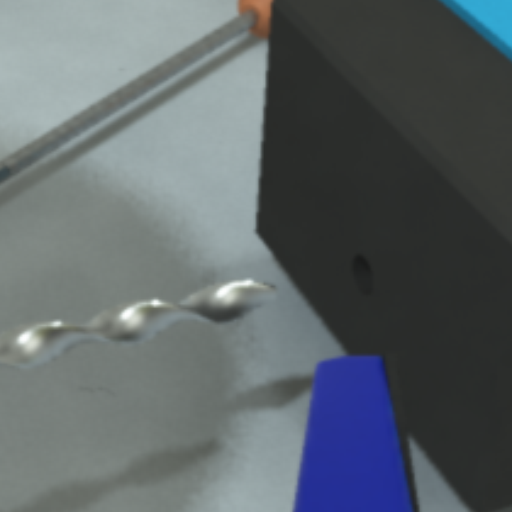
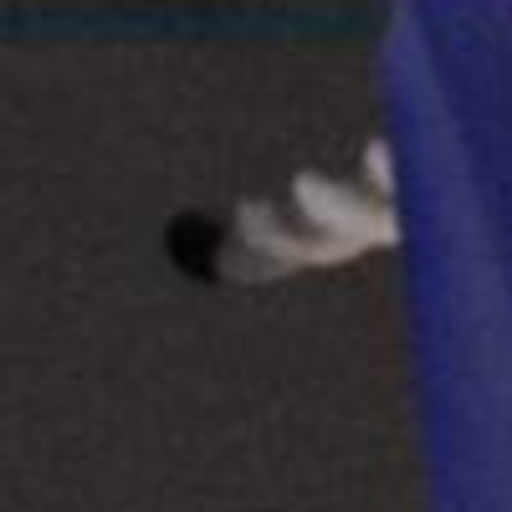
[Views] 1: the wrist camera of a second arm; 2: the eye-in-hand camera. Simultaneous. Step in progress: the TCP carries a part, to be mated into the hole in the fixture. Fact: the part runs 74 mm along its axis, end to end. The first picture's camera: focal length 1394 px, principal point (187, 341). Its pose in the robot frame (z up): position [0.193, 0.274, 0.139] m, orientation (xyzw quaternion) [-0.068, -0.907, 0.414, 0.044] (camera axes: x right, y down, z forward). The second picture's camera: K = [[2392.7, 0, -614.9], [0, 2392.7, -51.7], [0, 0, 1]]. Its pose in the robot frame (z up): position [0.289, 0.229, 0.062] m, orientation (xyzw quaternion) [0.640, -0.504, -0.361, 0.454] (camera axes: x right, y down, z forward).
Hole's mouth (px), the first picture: (362, 275)
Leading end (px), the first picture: (267, 294)
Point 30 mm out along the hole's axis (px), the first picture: (149, 330)
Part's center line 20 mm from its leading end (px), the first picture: (123, 325)
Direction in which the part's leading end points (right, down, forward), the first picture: [0.87, -0.20, 0.45]
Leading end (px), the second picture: (246, 243)
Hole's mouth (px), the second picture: (204, 243)
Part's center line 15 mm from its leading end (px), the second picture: (314, 218)
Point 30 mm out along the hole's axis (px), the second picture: (368, 132)
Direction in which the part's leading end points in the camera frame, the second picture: [0.10, 0.21, 0.97]
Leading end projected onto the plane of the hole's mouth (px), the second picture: (173, 290)
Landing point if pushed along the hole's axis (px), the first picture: (374, 266)
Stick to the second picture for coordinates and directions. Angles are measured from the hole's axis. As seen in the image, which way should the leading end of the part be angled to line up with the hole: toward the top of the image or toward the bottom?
bottom
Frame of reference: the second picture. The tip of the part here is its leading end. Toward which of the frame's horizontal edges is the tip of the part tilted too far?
Toward the top edge
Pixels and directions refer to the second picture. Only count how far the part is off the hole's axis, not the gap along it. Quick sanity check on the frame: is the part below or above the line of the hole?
Below
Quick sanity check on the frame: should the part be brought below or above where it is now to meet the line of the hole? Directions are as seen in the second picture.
Above
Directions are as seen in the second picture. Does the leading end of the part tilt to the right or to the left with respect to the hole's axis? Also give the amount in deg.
5° right
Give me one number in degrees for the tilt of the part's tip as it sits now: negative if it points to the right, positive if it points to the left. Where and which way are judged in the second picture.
-5°
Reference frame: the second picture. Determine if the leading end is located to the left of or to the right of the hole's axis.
Left
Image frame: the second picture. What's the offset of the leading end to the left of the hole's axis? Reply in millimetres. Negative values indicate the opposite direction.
2.5
